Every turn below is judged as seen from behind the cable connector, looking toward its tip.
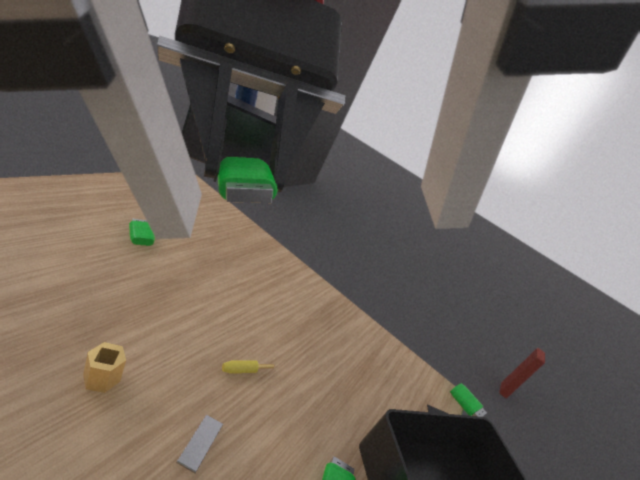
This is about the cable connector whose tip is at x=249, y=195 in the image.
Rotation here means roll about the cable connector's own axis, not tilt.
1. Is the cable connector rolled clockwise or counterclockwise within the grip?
clockwise
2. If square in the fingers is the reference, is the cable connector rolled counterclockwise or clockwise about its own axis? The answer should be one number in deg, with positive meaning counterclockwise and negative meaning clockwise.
-9.9
